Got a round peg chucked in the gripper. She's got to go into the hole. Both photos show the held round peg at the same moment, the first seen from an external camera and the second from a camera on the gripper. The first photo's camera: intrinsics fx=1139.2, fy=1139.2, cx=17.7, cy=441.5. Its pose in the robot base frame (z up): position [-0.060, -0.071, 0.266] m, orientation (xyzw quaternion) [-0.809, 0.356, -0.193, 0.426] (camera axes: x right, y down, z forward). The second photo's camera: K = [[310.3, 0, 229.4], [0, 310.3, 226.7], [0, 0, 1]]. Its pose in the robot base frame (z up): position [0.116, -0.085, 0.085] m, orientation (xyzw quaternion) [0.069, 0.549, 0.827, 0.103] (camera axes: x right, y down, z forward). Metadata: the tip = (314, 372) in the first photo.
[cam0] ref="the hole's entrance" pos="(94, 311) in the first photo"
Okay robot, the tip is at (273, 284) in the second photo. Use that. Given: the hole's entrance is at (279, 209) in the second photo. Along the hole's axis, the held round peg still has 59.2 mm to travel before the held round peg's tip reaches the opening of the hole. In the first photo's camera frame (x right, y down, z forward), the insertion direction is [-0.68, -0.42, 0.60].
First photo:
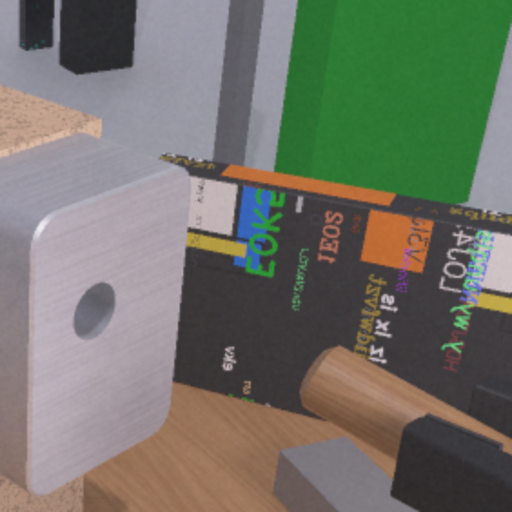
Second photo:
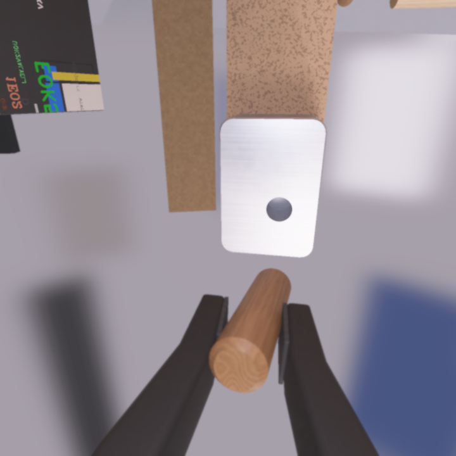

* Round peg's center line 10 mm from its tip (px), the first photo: (358, 397)
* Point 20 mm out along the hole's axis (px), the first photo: (159, 342)
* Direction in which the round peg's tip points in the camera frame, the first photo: [-0.76, -0.51, 0.41]
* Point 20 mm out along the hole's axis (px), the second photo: (278, 223)
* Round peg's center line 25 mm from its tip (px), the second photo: (260, 314)
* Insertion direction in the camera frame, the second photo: [0.16, -0.38, 0.91]
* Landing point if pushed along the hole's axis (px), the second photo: (277, 225)
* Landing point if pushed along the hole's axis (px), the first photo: (98, 274)
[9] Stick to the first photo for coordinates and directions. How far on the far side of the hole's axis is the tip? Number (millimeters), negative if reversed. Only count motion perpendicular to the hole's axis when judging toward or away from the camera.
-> -4.8
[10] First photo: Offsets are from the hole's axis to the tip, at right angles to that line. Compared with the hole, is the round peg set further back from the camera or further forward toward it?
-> Further forward
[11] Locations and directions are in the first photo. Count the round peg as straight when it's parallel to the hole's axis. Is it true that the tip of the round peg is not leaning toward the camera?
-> No
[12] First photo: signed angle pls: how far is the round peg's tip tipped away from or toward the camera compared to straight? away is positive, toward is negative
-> -12.4°
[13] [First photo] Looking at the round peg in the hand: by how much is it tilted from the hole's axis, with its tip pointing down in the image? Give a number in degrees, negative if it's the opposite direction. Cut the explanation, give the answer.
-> -4.8
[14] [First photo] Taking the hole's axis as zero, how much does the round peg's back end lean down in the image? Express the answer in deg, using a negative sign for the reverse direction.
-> +4.8
